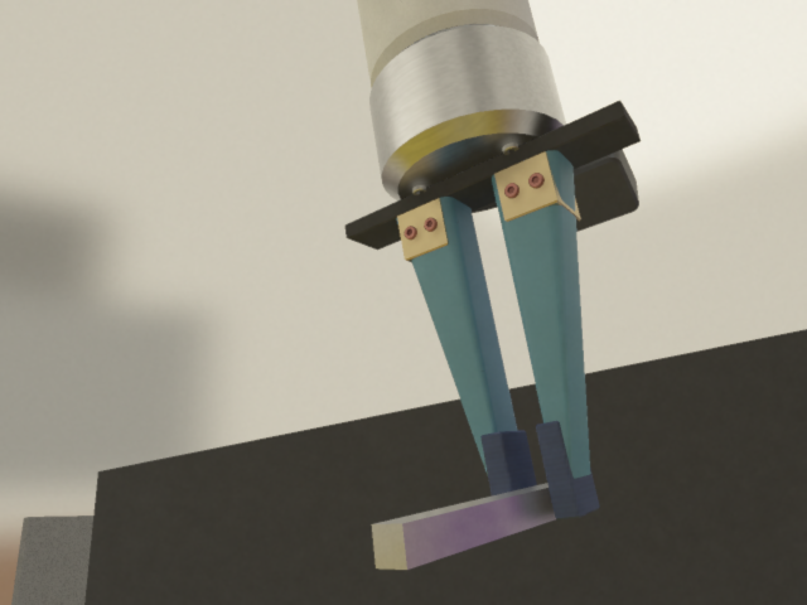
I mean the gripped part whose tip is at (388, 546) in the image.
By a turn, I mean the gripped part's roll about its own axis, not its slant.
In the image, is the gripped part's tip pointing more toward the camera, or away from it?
toward
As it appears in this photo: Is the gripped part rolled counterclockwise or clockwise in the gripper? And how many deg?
3° clockwise
